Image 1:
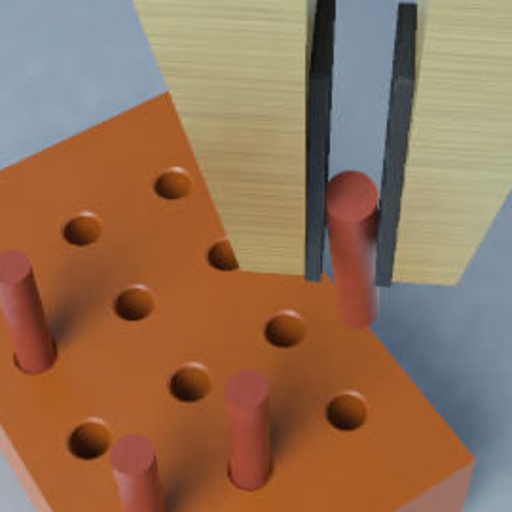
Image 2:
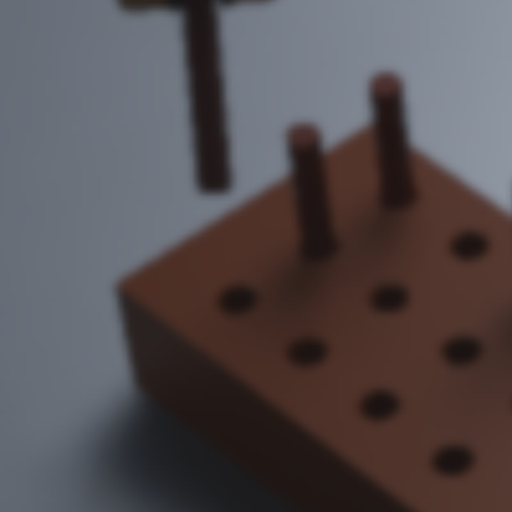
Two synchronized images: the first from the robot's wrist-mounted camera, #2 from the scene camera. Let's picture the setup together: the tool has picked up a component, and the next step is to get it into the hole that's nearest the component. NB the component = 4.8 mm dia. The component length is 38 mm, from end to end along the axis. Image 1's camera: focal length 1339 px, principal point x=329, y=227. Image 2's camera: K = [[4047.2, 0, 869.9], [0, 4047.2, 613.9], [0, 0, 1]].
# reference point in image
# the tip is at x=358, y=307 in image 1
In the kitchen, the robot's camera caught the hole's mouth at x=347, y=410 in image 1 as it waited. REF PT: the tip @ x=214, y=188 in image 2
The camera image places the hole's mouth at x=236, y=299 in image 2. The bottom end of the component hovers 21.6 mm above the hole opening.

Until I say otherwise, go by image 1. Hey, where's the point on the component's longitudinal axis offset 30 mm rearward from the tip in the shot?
x=352, y=224
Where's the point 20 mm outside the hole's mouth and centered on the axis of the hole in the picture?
x=353, y=327
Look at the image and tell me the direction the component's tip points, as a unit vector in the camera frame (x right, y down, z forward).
[0.04, 0.31, 0.95]
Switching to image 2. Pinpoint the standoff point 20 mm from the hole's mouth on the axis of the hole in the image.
x=218, y=187
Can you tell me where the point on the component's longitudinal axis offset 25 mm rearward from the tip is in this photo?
x=199, y=6
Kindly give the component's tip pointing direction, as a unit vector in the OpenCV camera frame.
[0.00, 0.87, 0.50]
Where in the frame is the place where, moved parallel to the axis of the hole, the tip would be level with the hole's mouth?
x=234, y=309
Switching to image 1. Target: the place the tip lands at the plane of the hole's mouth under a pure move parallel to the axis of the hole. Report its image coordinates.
x=350, y=398
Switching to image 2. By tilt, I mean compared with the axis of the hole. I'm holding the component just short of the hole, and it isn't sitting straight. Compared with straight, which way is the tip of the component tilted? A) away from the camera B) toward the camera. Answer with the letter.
B
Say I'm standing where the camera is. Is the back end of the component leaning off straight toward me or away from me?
Away
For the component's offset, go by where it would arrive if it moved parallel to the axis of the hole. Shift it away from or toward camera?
Away
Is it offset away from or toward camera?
Toward
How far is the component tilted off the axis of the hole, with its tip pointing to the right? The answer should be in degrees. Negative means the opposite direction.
-4
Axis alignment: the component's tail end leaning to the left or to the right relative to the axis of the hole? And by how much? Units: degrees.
right, 4°
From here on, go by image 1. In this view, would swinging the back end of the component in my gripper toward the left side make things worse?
Yes
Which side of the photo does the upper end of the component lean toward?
The left.
